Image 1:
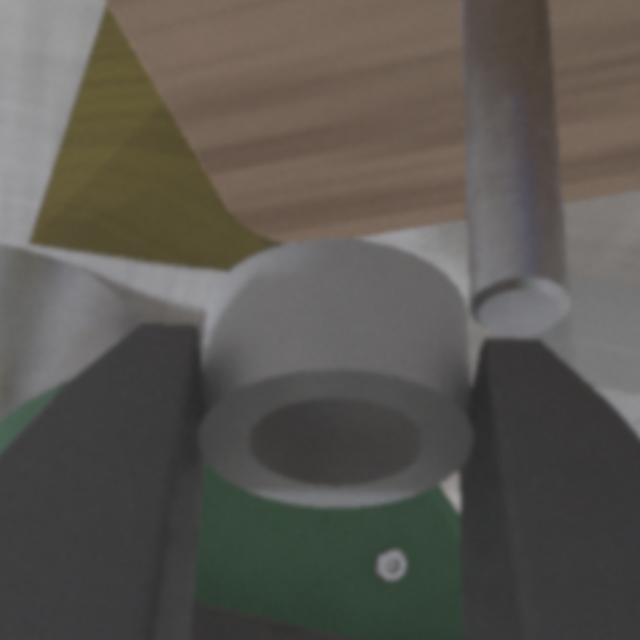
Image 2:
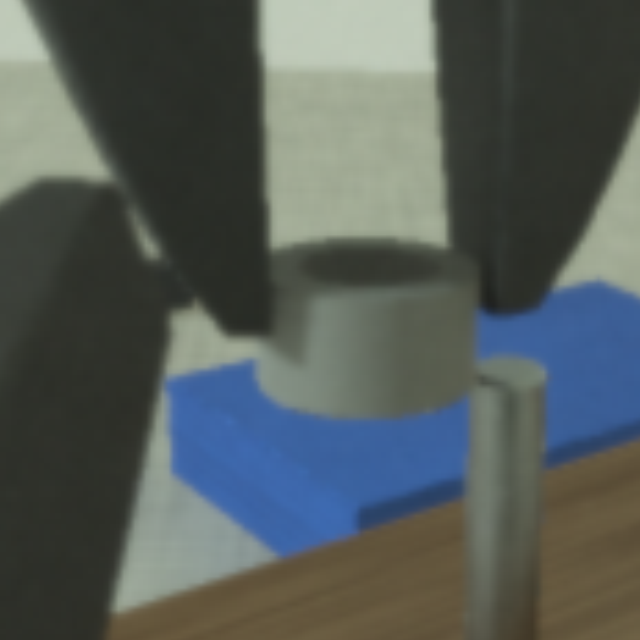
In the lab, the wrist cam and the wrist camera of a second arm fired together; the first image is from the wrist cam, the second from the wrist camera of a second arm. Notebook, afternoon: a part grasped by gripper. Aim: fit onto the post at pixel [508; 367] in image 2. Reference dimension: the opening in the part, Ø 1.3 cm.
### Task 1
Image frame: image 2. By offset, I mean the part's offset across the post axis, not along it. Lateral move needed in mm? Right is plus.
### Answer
13.3 mm

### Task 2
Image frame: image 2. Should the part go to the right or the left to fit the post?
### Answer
It should go to the right.

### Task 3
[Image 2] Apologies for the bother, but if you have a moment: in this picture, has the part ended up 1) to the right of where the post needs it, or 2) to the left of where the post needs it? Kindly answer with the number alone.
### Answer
2

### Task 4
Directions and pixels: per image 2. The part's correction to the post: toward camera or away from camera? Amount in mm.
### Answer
Away from camera, 5.0 mm.

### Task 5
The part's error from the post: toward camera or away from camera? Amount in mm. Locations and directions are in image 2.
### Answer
Toward camera, 5.0 mm.

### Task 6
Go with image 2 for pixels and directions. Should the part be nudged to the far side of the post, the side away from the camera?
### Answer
Yes

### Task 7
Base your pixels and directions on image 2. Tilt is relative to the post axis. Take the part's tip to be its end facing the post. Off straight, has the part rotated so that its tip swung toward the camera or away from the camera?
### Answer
Toward the camera
